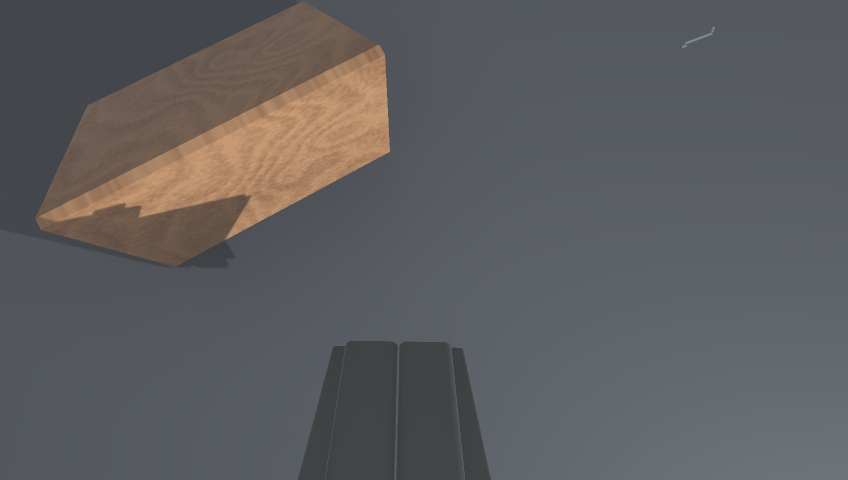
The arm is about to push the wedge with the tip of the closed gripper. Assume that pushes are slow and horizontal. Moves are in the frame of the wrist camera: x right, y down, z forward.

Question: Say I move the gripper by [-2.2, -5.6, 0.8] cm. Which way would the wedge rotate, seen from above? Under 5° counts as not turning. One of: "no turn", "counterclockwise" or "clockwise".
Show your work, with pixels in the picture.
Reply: The push goes from [397, 395] to [276, 72].
In the picture, it goes mostly up.
The center of mass is at [235, 128]. Projected to the push's height, it's at [201, 87].
The push's line passes right of the center of mass.
Pushing up, right of the center of mass, turns it counterclockwise.
Answer: counterclockwise

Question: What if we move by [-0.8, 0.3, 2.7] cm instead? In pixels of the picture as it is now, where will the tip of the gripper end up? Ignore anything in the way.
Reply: [368, 374]

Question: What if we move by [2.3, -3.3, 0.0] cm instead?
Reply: [535, 195]

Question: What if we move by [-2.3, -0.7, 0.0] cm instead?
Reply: [260, 352]
